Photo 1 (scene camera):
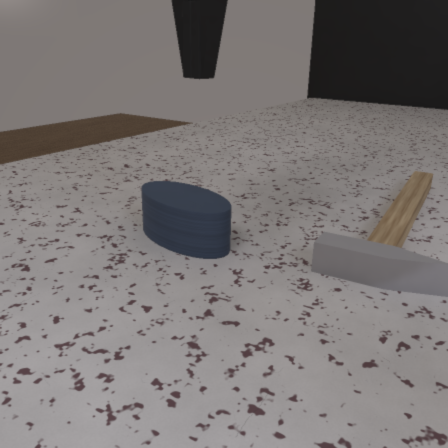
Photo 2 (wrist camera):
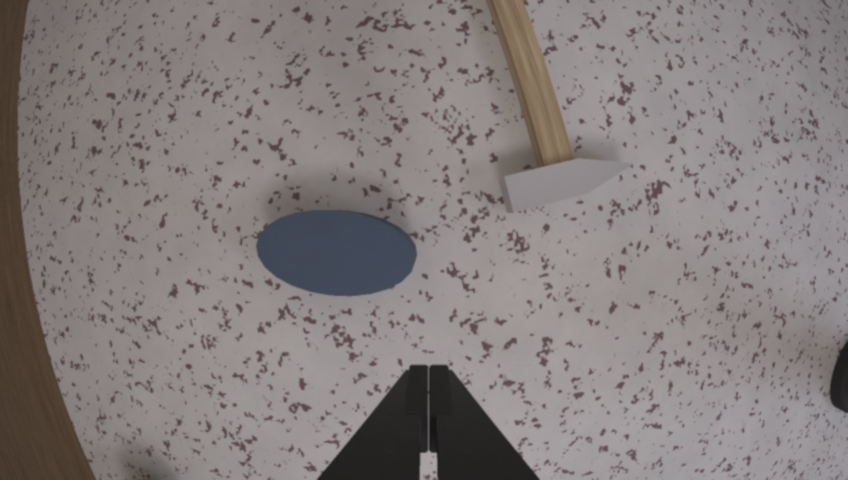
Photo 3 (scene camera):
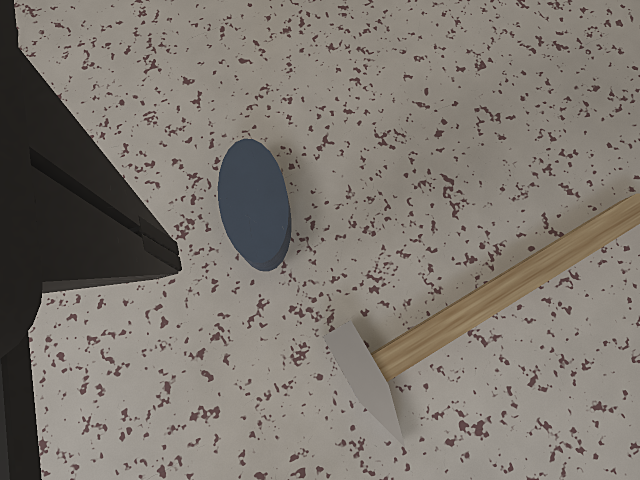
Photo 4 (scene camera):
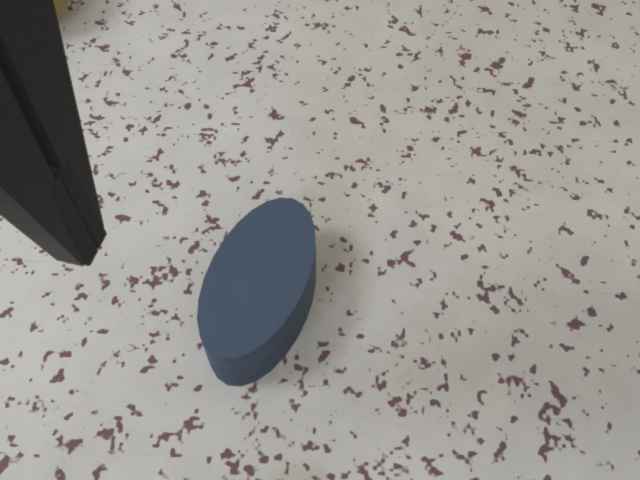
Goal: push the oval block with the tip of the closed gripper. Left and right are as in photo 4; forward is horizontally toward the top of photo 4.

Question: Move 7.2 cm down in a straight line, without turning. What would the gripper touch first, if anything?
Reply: Nothing
